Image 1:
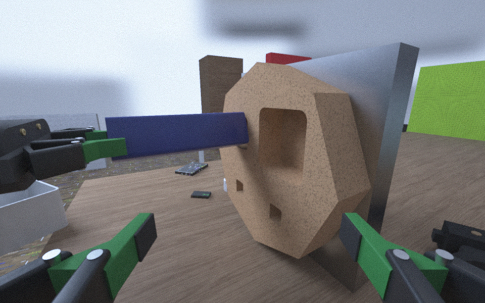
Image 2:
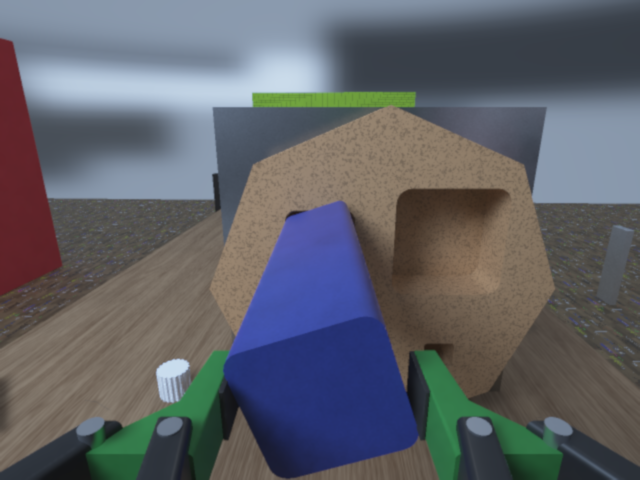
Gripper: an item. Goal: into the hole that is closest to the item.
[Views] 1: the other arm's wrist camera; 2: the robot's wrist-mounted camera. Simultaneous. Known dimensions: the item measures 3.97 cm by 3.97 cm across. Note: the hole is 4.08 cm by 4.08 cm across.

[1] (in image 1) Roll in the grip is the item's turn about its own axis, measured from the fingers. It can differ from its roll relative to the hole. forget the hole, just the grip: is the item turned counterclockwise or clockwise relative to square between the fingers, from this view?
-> counterclockwise

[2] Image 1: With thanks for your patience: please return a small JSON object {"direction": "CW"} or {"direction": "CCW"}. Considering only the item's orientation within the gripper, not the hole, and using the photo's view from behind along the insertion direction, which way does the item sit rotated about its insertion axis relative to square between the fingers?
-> {"direction": "CCW"}

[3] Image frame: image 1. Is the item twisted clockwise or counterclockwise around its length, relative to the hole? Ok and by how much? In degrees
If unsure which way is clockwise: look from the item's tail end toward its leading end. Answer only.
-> Counterclockwise, 18°

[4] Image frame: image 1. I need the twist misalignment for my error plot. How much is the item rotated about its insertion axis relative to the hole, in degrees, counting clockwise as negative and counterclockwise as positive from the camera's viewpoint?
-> 18°

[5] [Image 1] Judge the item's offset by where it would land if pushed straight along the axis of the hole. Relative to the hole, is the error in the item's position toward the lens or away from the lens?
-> Toward the lens

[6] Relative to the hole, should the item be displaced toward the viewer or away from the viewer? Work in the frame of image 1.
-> Away from the viewer

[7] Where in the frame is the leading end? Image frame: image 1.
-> [239, 129]

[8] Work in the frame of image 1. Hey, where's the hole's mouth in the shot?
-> [239, 132]

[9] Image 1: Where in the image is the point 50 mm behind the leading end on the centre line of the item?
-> [202, 133]

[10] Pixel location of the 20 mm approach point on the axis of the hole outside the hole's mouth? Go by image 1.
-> [225, 133]

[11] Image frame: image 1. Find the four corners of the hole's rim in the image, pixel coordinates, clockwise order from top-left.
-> [231, 115], [247, 118], [247, 150], [232, 144]

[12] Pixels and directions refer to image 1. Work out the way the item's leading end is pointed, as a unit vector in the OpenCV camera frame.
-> [0.85, -0.14, 0.51]

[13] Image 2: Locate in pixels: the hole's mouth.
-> [320, 244]

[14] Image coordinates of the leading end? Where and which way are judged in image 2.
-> [324, 238]

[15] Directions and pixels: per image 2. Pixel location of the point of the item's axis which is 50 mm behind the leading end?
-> [324, 268]

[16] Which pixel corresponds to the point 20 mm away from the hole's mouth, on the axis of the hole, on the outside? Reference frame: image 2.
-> [319, 254]

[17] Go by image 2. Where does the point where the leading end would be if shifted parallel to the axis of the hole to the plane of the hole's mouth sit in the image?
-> [324, 238]

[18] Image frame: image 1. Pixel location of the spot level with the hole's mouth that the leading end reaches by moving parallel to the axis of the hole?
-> [240, 129]

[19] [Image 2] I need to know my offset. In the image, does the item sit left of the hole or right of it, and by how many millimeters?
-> Right of it, 2 mm

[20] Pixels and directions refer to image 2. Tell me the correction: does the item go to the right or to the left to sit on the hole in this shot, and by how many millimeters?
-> To the left, 2 millimeters
